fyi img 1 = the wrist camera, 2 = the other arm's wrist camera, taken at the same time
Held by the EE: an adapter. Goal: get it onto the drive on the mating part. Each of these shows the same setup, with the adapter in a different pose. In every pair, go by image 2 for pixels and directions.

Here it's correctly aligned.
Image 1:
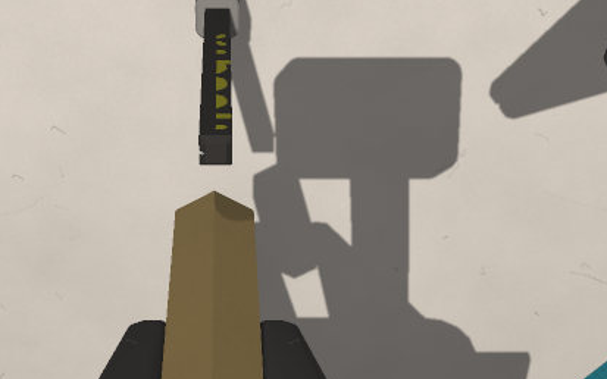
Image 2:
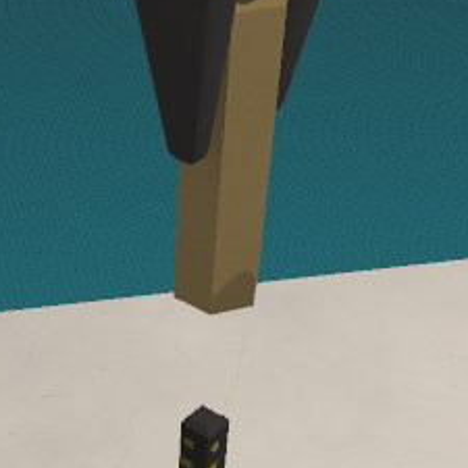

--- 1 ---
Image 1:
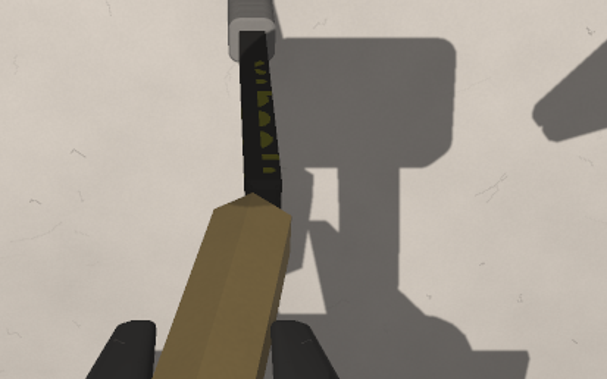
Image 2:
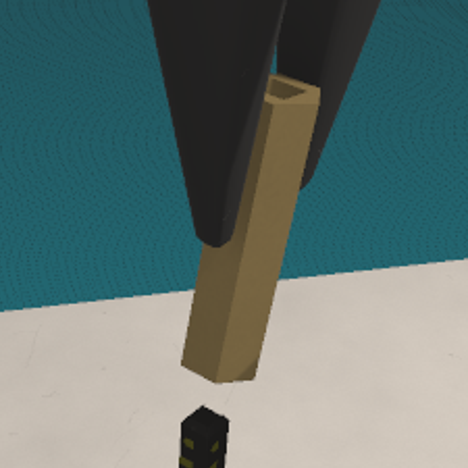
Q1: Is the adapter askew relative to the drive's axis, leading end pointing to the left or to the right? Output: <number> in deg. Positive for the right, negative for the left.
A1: -6
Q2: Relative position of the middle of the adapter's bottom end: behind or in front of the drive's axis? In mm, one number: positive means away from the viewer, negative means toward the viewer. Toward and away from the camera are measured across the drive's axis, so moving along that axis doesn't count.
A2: 1.7

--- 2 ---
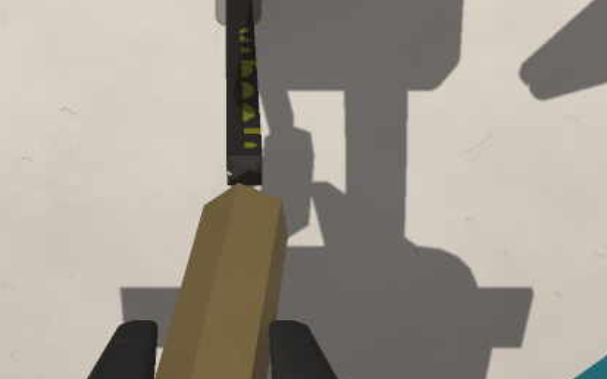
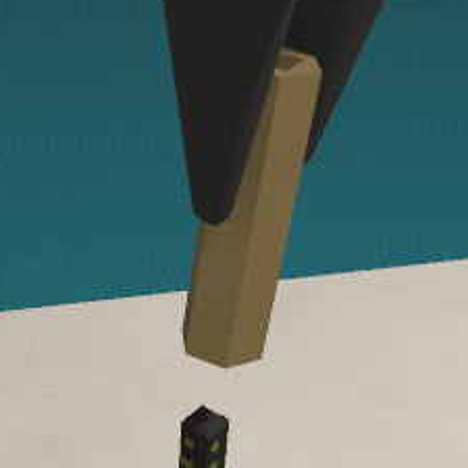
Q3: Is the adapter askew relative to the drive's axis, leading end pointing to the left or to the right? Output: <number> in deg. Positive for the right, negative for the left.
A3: -5
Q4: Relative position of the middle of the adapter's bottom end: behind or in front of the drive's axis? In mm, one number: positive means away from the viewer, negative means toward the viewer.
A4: -1.0
